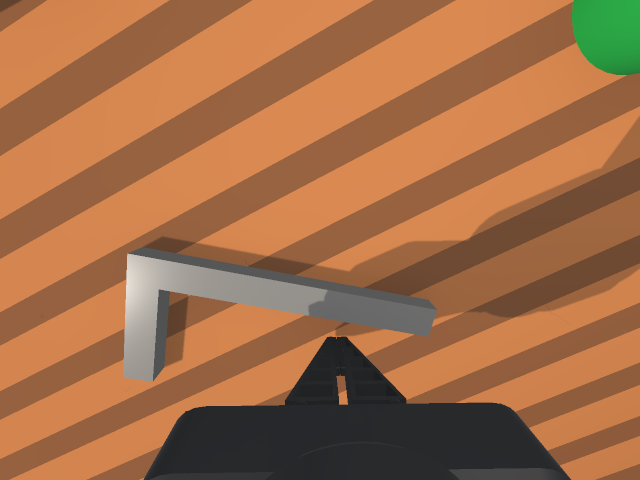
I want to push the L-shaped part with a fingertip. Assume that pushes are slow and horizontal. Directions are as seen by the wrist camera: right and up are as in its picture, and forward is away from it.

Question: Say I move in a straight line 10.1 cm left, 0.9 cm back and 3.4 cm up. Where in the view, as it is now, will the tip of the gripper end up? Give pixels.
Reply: (151, 284)

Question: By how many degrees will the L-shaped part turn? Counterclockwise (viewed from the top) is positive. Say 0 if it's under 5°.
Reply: 0

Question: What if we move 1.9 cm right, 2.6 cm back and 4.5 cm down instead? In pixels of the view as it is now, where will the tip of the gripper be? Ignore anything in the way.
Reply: (379, 453)
